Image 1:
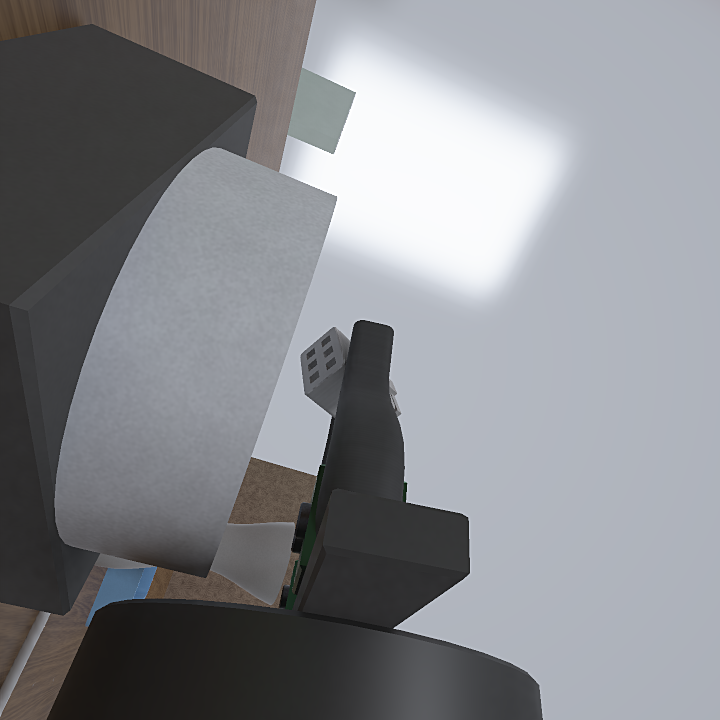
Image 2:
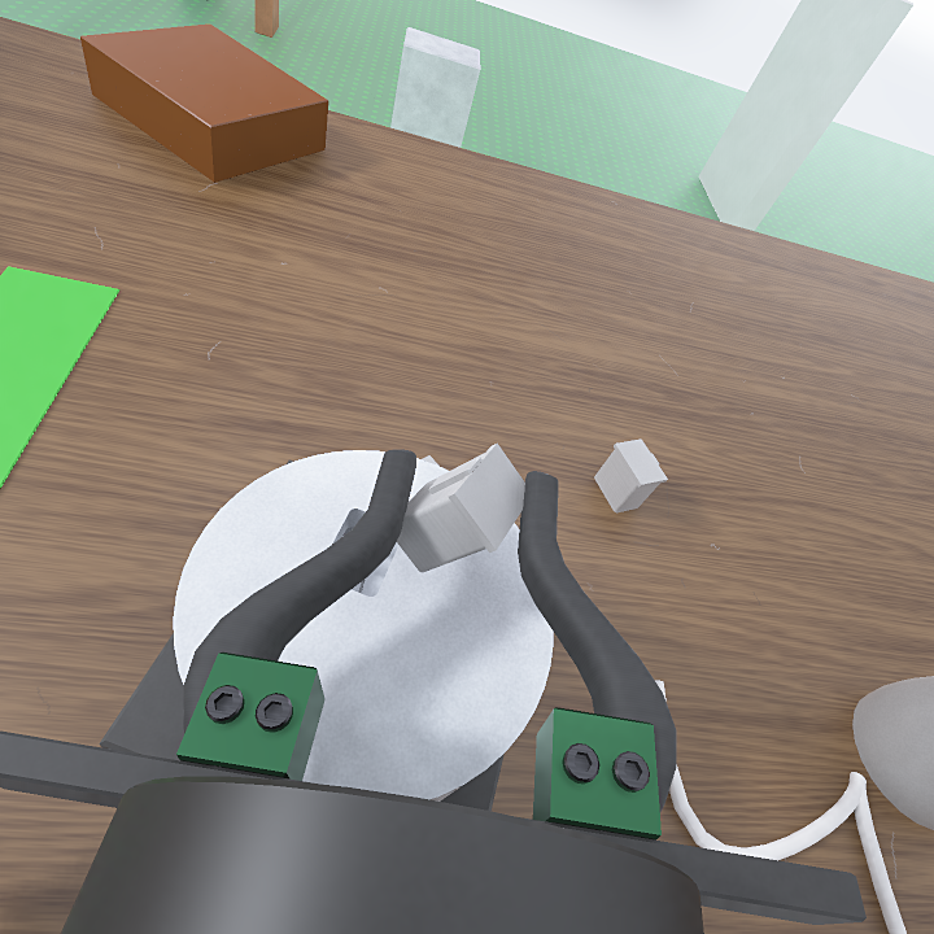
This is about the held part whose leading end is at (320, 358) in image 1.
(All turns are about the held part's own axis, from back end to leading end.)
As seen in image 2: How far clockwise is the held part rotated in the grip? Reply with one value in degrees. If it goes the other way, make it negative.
26
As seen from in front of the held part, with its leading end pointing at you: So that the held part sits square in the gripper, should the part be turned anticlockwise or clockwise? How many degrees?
Clockwise, 26°
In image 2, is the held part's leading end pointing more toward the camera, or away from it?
Away
